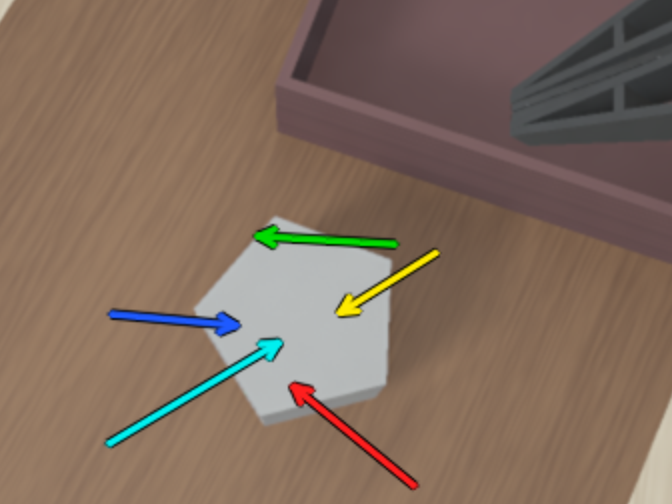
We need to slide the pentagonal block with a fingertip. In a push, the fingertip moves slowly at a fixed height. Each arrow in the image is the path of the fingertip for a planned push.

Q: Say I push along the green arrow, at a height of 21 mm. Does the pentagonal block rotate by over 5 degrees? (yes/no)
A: yes
